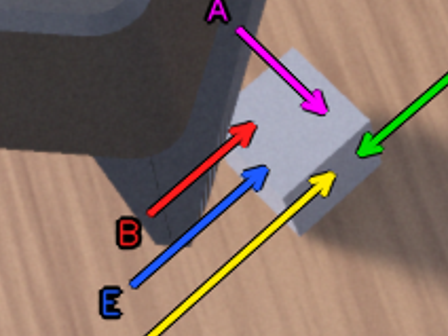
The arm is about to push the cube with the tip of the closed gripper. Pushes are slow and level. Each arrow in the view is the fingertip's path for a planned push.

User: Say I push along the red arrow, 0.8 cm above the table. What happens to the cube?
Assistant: It slides, and turns clockwise by about 50° (seen from above).
